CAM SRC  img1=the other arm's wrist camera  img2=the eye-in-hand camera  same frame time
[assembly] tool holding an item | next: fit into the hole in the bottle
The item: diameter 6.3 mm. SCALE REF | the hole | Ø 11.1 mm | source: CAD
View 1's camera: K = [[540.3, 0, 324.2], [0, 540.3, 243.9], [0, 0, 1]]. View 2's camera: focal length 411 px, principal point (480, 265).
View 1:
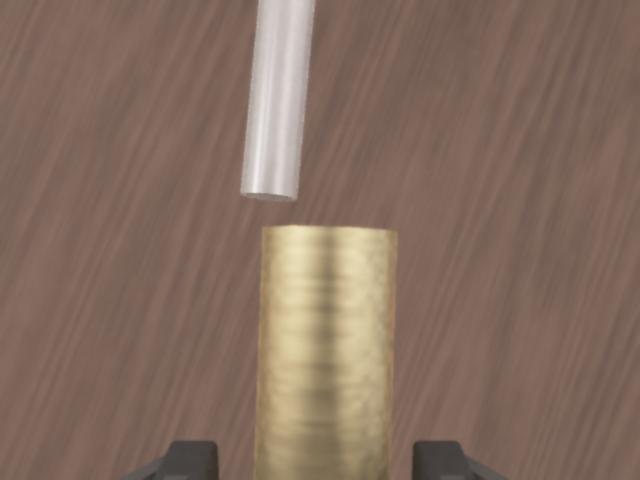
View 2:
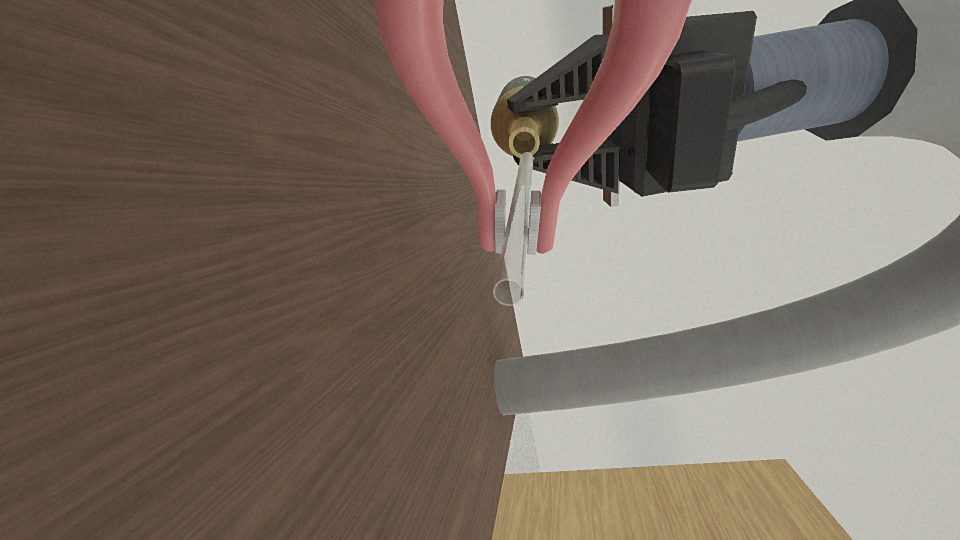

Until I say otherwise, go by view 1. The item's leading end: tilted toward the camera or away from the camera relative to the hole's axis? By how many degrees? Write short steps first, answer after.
Leading end at (268, 196)
10 mm back along its center line: (277, 109)
If it were straight, that would be at (271, 108)
The difference has a component of 0.5 px away from the camera
At about 2.44 px/mm, that's 0.5 / 2.44 = 0.2 mm
Its tail end leans asin(0.2 / 10) = 1° that way, so its leading end points toward the camera
Answer: 1 deg toward

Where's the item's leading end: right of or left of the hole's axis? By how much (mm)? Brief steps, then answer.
Leading end at (268, 196), hole at (329, 230)
Gap along the axis ≈ 3.5 mm
Pushed straight in, it lands at (267, 228)
Its miss has a component of 62.0 px left
Scale that way ≈ 8.89 px/mm
Offset = 62.0 / 8.89 = 7.0 mm
Answer: 7.0 mm left
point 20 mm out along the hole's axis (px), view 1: (335, 55)
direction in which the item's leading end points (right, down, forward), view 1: [-0.09, 1.00, -0.05]
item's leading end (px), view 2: (526, 158)
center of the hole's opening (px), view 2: (524, 143)
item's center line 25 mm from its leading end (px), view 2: (525, 169)
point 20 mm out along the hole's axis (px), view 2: (523, 152)
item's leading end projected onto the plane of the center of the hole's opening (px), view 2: (526, 156)

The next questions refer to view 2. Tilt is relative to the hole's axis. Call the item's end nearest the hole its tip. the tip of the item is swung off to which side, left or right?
right

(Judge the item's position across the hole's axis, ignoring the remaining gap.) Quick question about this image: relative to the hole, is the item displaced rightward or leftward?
It's displaced rightward.

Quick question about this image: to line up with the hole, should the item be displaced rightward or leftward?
It should be displaced leftward.
